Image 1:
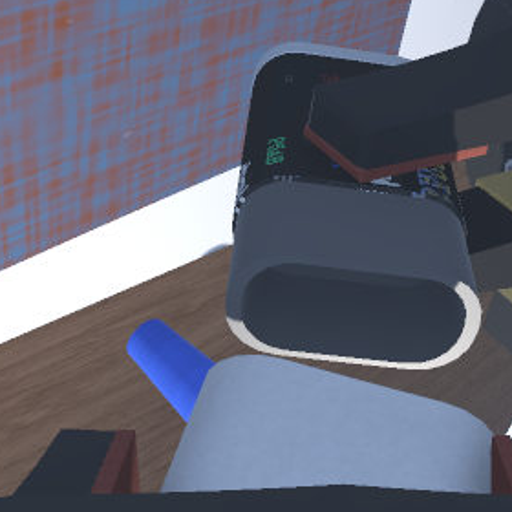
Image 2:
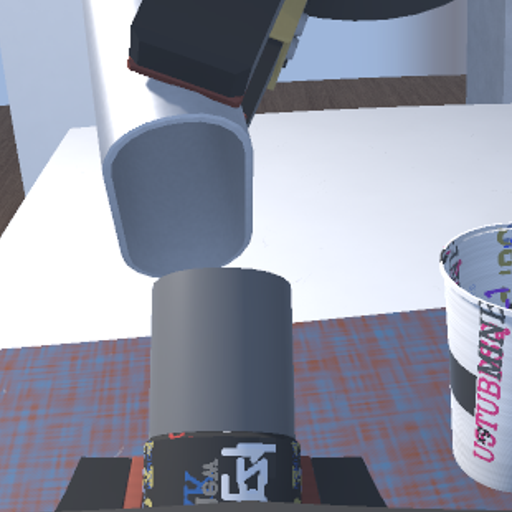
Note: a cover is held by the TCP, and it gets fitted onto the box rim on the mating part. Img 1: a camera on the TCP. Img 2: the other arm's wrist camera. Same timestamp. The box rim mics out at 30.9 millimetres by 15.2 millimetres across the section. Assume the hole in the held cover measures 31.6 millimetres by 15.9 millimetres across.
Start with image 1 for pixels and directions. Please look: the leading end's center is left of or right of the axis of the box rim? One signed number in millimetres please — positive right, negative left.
-1.1
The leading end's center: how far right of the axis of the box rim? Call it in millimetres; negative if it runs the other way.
-1.1
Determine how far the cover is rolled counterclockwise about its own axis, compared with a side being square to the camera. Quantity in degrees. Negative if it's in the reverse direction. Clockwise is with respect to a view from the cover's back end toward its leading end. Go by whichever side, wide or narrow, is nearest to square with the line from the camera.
-2
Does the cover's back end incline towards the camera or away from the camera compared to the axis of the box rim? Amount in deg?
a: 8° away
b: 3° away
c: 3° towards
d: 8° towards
a
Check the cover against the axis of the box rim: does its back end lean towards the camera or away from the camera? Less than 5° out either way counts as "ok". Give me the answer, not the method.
Away
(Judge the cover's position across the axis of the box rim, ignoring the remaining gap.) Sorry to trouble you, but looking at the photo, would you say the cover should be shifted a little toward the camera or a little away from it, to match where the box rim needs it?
toward
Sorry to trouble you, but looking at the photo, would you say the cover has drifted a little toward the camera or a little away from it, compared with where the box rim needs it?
away
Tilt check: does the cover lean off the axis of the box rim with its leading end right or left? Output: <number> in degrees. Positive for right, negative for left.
13
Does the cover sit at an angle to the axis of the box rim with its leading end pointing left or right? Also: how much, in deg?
13° right
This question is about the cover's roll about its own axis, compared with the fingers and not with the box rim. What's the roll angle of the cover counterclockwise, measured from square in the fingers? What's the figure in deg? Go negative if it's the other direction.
-7
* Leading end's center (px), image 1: (348, 425)
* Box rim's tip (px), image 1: (354, 315)
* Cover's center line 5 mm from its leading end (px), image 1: (339, 462)
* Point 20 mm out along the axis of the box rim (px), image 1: (359, 438)
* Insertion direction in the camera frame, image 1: [0.01, -0.56, 0.83]
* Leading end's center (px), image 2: (183, 208)
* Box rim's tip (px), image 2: (221, 312)
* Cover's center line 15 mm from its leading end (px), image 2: (166, 121)
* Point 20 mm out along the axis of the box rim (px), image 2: (220, 163)
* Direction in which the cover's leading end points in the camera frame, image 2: [0.18, 0.84, -0.51]
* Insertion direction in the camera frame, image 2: [0.00, 0.94, -0.33]
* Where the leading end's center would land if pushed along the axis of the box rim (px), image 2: (181, 312)
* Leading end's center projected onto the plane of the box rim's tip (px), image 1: (346, 344)
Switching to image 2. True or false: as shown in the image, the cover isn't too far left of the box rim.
False
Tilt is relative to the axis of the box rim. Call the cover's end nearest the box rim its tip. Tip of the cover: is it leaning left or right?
Right.
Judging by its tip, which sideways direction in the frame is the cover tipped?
Right
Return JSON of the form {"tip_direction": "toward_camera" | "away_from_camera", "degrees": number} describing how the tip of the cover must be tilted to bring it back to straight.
{"tip_direction": "away_from_camera", "degrees": 12}
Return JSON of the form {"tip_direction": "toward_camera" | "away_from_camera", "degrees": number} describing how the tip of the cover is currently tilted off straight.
{"tip_direction": "toward_camera", "degrees": 12}
